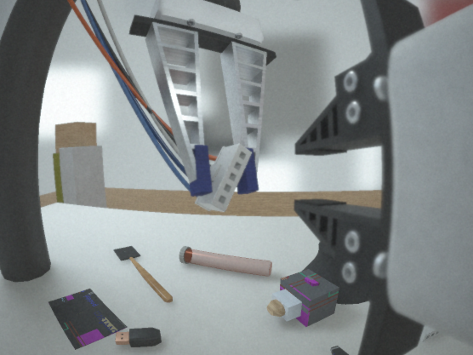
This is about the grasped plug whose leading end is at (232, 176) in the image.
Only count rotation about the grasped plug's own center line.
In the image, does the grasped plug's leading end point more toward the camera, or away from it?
Toward
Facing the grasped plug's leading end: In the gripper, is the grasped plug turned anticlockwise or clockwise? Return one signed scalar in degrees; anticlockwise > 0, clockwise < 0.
-29.8
